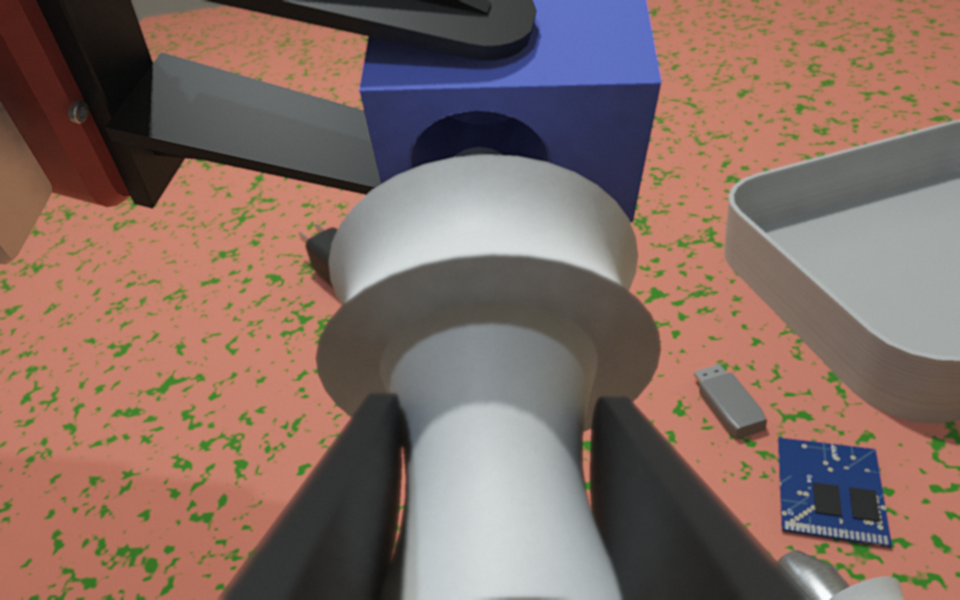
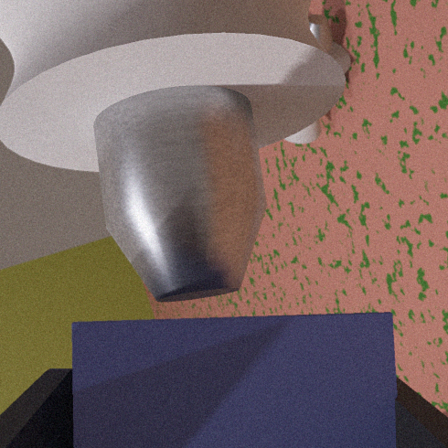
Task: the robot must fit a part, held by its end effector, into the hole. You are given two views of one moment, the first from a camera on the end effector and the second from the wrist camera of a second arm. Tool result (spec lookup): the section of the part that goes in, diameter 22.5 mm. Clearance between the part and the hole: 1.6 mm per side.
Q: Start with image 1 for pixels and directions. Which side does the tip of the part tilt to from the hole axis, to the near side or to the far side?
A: Far side

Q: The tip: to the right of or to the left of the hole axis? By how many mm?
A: 0 mm

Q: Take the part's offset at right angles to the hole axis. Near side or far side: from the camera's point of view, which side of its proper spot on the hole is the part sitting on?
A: Near side

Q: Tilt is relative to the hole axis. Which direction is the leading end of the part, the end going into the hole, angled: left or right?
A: left

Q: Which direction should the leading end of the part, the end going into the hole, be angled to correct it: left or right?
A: right
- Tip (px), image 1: [478, 172]
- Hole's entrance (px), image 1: [479, 166]
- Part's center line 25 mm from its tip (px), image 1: [484, 274]
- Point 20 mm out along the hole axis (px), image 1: [477, 251]
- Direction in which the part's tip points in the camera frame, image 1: [-0.03, -0.77, 0.64]
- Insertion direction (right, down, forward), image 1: [0.02, -0.83, 0.55]
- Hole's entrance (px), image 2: [213, 319]
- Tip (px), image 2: [198, 295]
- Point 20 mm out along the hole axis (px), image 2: [208, 176]
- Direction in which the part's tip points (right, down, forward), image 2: [0.14, 0.98, -0.12]
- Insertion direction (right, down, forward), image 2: [0.03, 1.00, -0.08]
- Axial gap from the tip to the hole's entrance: 3 mm
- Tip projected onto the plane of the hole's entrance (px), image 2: [199, 319]
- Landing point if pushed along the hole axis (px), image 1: [479, 159]

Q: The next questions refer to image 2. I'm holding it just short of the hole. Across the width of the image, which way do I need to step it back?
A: To the right.

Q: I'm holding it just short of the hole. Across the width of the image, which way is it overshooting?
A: To the left.

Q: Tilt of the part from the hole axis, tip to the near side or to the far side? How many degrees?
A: Near side, 2 degrees

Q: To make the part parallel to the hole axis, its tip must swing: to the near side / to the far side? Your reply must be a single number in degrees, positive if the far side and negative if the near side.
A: 2
